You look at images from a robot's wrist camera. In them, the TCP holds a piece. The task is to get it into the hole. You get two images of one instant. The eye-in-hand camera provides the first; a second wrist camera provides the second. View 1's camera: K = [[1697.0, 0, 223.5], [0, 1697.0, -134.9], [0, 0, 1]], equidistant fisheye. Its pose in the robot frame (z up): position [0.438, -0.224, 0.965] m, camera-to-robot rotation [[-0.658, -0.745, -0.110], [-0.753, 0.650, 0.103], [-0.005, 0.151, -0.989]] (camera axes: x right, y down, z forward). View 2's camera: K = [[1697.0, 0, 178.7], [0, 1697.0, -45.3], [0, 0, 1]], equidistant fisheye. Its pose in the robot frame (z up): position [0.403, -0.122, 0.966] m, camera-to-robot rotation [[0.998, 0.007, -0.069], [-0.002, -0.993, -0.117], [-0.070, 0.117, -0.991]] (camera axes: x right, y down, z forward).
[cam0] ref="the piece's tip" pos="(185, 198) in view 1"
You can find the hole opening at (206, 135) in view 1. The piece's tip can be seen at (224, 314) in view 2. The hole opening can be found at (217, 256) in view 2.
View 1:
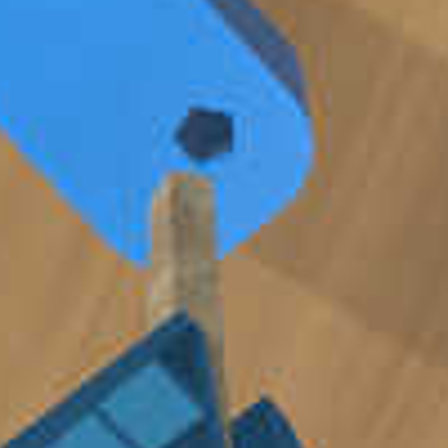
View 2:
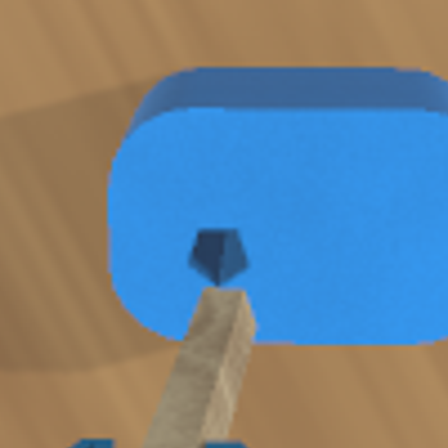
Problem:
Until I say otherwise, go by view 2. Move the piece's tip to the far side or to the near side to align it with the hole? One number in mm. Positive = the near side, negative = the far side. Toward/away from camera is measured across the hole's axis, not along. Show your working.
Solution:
View 2: tip at (224, 314), hole at (217, 256)
View 1: tip at (185, 198), hole at (206, 135)
Let g be the gap along the axis, d the offset away from view 2's camera, and s the offset to the right in view 2
s ≈ 1.7 mm
In view 2 it looks 5.9 mm out along the axis: 0.29 g + 0.96 d - 0.01 s = 5.9
In view 1 it looks 6.7 mm out along the axis: 0.31 g - 0.56 d - 0.77 s = 6.7
Solving: g = 23.9 mm, d = -1.1 mm
Final answer: -1.1
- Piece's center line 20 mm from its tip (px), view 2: (201, 382)
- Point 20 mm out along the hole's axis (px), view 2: (208, 310)
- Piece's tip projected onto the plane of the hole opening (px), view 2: (233, 249)
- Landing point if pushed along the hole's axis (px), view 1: (190, 129)
